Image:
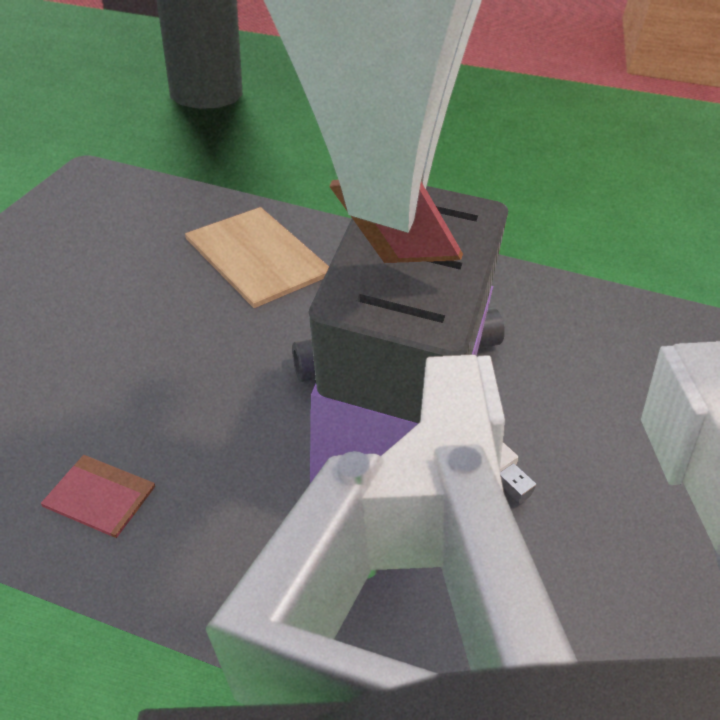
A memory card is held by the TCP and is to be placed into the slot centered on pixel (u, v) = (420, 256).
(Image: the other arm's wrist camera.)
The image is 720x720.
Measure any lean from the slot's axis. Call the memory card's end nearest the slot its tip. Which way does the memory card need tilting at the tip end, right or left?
Left

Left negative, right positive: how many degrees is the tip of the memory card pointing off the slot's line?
27.2°

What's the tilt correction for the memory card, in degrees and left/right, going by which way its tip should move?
27.2° left

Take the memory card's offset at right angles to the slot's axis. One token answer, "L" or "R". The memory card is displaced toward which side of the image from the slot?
R

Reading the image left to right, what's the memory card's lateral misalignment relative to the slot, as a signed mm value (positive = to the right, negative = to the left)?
+0.8 mm

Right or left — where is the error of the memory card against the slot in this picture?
Right

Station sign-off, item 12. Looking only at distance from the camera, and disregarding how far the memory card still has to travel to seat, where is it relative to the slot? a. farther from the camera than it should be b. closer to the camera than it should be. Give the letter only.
b

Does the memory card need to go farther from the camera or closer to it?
Farther from the camera, by 7.6 mm.

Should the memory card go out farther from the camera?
Yes

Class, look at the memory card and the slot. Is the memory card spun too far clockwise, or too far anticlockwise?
clockwise

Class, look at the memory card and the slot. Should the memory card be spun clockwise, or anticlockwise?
anticlockwise
